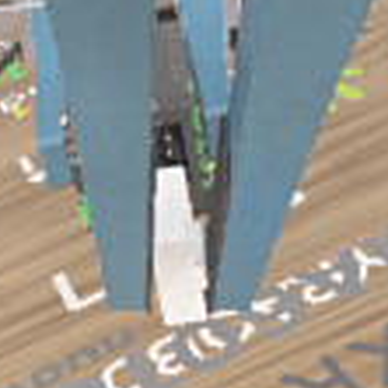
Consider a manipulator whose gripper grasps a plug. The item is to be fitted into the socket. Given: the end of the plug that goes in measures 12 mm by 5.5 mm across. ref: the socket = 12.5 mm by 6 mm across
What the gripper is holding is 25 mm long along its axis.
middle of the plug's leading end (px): (172, 201)
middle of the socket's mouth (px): (170, 156)
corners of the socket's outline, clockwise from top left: (148, 127), (181, 122), (191, 183), (159, 189)
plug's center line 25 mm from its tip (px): (178, 283)
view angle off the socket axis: 24°
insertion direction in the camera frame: [-0.01, -0.53, 0.85]
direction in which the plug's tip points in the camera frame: [0.01, -0.54, 0.84]
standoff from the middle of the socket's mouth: 24 mm
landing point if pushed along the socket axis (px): (164, 143)
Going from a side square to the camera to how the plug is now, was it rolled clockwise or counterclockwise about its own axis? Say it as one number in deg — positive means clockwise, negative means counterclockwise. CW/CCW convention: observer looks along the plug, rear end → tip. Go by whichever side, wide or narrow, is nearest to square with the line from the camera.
-6
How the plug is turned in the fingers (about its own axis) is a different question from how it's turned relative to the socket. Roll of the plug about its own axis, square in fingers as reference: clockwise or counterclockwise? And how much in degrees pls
counterclockwise, 11°
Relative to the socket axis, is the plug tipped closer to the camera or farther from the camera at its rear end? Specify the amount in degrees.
farther, 1°
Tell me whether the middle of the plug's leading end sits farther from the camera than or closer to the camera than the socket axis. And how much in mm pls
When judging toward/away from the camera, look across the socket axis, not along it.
closer, 3 mm
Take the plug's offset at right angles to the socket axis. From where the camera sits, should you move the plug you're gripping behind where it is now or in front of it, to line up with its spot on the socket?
Behind
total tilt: 1°
